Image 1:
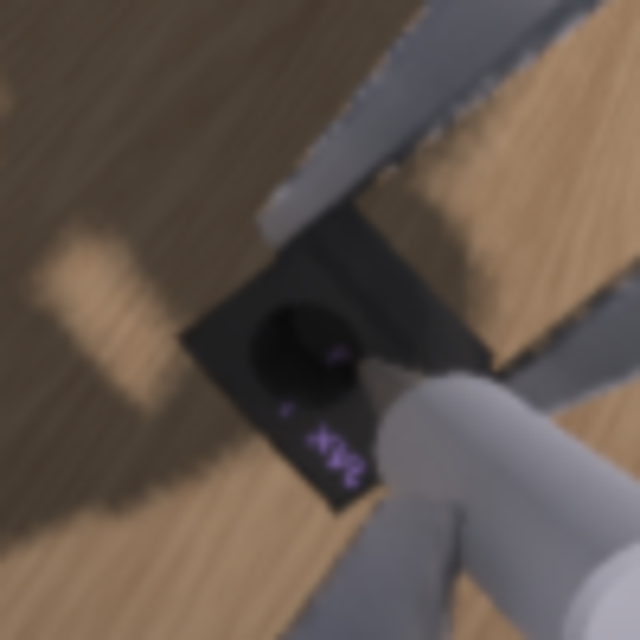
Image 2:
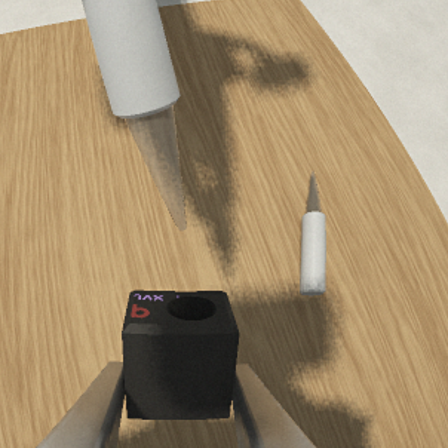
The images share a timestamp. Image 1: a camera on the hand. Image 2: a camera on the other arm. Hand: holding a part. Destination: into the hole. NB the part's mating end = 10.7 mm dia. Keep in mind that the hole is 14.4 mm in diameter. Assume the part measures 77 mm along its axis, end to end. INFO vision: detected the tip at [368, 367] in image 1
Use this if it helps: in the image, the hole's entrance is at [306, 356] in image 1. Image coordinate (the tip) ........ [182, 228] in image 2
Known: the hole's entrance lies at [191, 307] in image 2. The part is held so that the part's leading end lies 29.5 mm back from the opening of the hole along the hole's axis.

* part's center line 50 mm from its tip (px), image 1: [527, 512]
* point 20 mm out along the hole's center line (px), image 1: [275, 389]
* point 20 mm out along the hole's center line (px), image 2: [194, 246]
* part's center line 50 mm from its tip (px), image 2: [122, 13]
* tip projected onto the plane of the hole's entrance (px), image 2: [179, 331]
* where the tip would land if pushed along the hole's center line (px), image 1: [401, 320]
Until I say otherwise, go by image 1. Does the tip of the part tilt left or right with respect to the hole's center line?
left
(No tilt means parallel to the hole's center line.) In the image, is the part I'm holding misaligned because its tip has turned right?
No
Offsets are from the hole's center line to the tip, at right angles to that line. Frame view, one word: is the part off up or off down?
up
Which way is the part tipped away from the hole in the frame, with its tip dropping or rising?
rising
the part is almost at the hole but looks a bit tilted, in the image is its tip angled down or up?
its tip is angled up.
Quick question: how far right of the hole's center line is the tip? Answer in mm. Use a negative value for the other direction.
11.7
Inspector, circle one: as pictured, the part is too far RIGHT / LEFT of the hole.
Right
